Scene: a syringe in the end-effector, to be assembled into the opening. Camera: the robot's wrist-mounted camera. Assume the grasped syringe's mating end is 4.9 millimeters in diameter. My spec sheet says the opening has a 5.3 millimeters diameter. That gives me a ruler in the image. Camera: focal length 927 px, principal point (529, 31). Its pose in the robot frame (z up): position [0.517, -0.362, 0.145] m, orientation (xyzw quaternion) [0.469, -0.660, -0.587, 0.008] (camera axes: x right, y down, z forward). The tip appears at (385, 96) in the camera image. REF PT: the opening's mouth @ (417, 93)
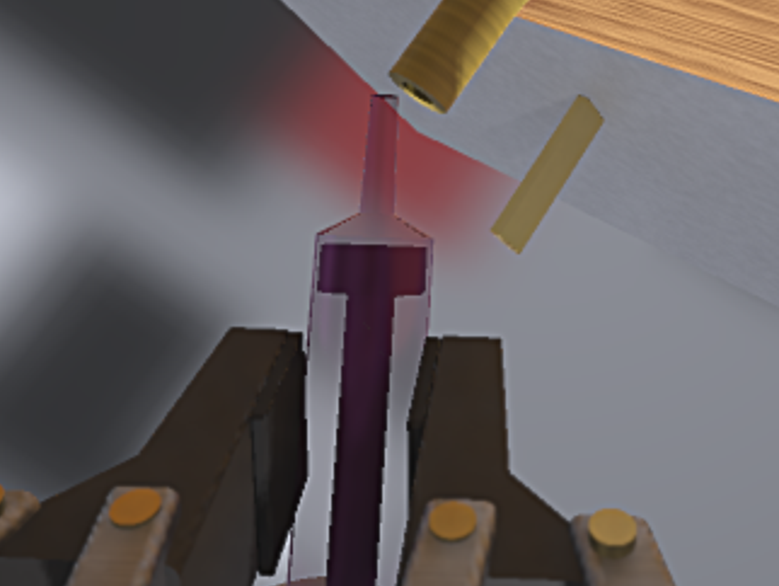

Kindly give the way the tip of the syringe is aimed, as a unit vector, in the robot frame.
[0.46, 0.26, -0.85]
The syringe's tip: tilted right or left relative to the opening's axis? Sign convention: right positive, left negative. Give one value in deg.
-31.9
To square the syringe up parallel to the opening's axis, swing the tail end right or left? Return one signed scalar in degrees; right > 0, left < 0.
-31.9
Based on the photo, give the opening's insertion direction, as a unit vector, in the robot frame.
[0.00, 0.00, -1.00]
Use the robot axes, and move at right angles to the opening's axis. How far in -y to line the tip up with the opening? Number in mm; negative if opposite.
2.2
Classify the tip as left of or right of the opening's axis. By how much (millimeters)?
left, 3.5 mm
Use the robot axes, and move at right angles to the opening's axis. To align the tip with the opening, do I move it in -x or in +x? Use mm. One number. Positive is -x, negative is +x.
2.7
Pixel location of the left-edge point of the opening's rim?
(402, 82)
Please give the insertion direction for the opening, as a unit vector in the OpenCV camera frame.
[0.54, -0.78, 0.31]
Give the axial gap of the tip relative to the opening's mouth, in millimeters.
2.9 mm
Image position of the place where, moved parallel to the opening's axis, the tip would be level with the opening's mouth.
(397, 79)
